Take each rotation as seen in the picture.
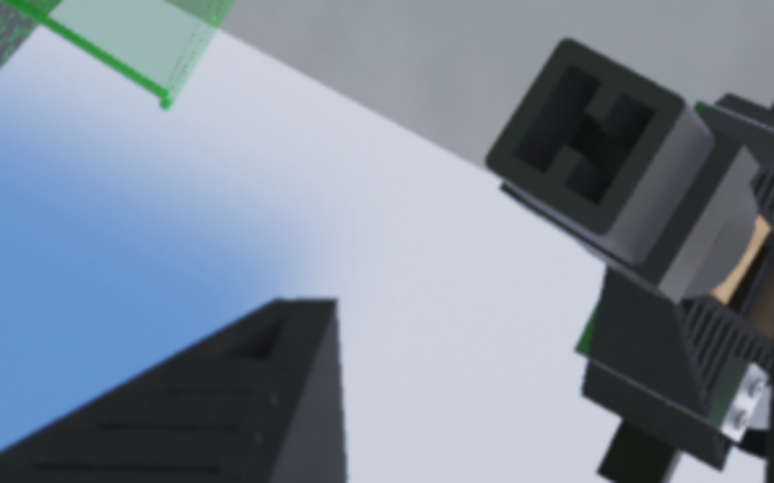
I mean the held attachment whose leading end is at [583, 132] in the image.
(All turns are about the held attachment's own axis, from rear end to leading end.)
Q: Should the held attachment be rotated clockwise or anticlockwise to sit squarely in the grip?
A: Anticlockwise
